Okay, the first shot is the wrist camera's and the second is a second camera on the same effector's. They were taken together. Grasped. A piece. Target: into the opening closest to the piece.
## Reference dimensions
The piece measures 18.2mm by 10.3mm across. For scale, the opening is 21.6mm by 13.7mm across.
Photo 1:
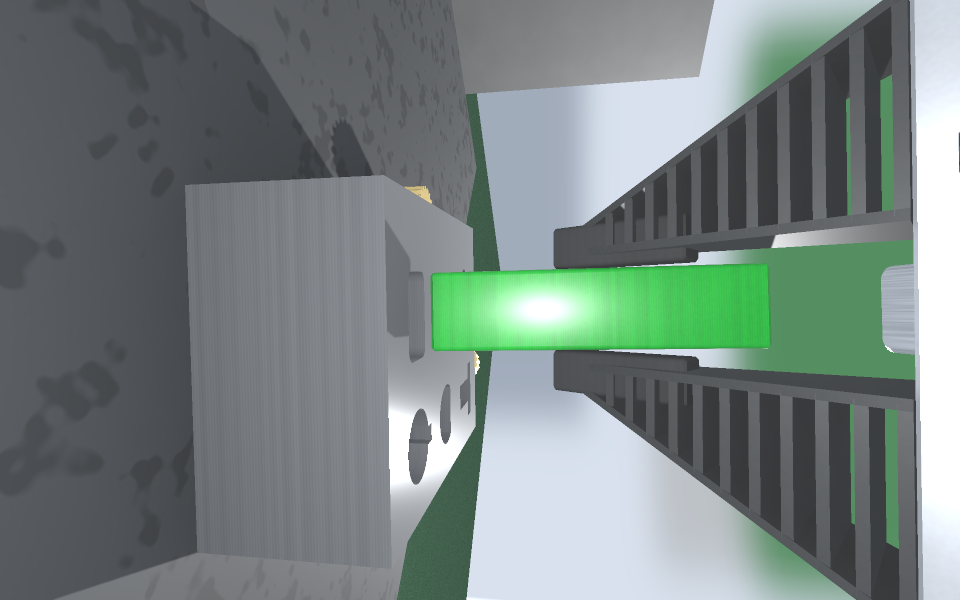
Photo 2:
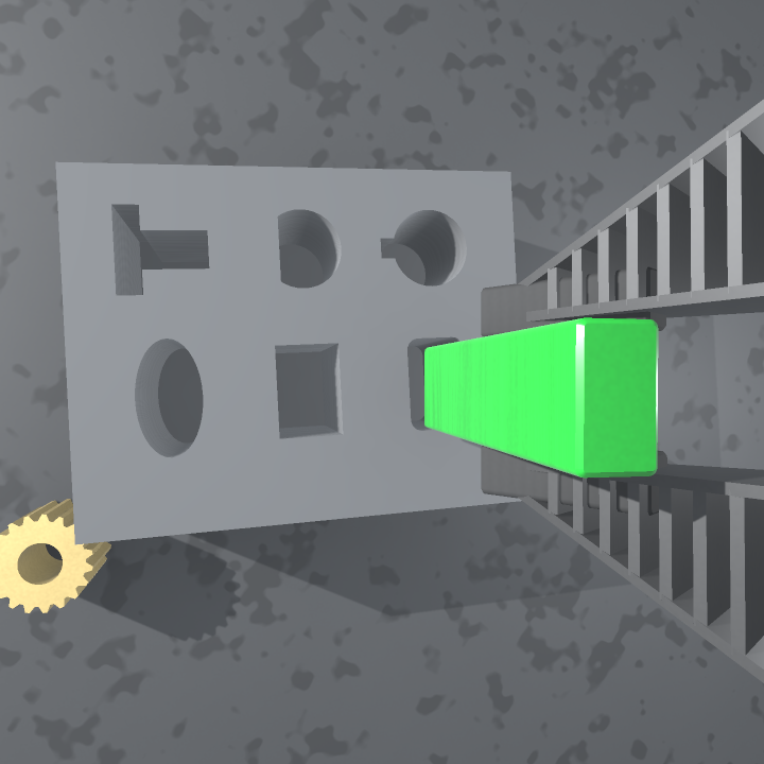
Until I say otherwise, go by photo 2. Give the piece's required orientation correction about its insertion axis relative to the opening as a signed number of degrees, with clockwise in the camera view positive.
-3°
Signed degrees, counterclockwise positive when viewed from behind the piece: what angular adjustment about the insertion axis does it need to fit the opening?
+3
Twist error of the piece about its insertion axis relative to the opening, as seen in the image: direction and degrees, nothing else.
clockwise 3°
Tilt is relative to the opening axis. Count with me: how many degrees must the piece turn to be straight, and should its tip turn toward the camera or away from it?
2 degrees, toward the camera.
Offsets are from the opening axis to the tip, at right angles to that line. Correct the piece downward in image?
No
